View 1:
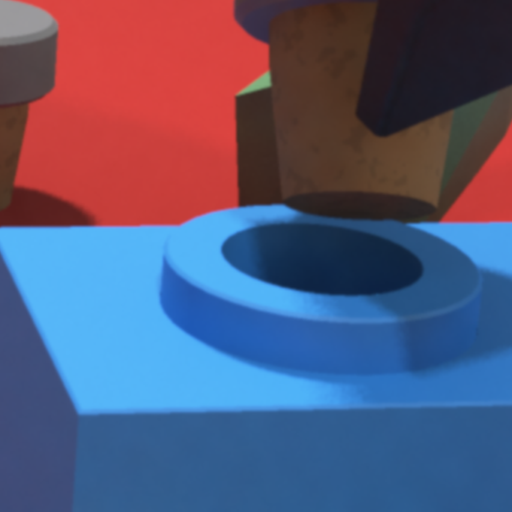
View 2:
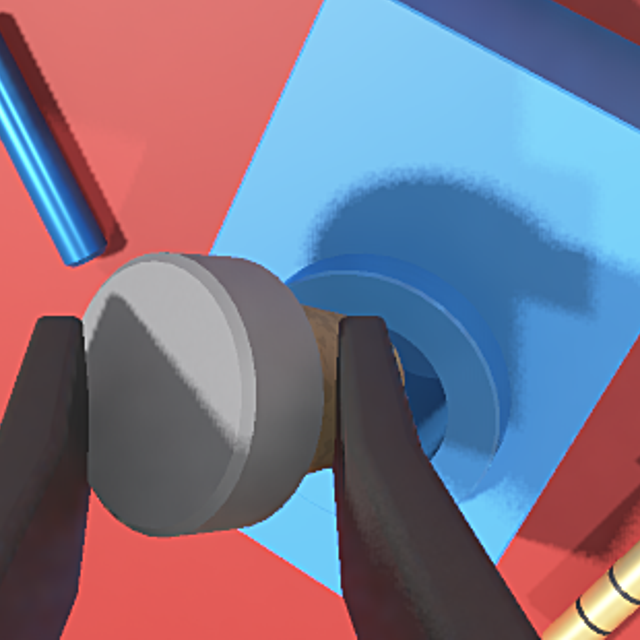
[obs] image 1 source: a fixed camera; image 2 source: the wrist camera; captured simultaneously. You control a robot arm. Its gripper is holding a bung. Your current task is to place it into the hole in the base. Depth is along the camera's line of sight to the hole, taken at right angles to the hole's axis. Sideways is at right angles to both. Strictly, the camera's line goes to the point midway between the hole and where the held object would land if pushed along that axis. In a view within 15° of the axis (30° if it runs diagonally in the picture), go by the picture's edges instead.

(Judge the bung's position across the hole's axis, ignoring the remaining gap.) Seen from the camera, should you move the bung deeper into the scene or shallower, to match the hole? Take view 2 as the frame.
Deeper
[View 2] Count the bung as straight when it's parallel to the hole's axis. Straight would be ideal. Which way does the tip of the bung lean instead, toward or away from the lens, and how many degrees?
Away from the lens, 3.6°
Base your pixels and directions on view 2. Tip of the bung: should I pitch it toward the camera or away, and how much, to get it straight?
Toward, 3.6°
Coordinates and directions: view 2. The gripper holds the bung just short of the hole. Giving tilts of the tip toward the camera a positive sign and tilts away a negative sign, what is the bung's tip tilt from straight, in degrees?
-3.6°
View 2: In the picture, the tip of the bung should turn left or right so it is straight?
left
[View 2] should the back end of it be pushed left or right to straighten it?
right
